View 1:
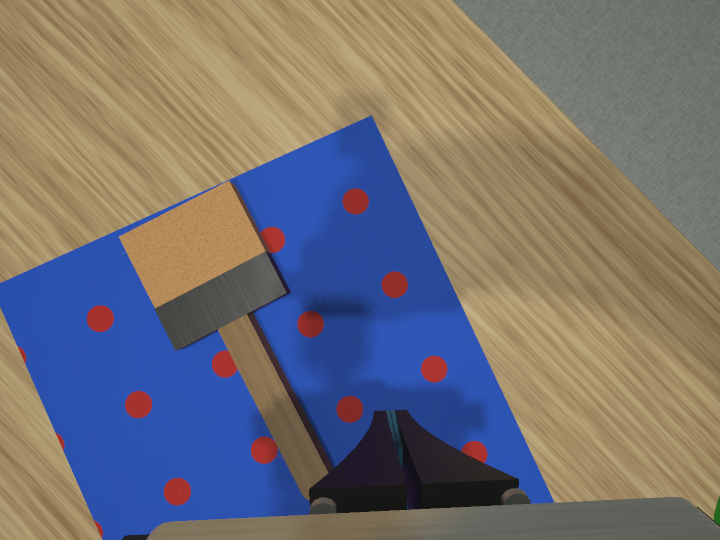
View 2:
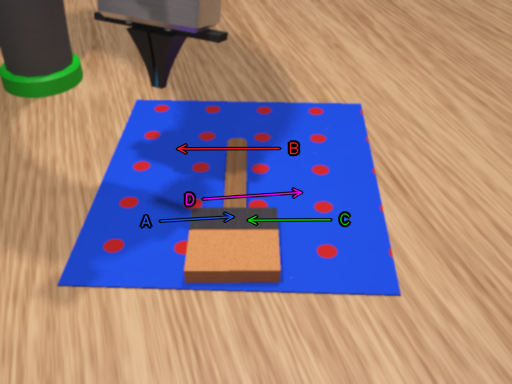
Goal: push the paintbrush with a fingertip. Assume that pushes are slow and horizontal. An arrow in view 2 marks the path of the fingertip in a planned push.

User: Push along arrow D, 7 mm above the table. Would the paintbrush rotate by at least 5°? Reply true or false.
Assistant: true
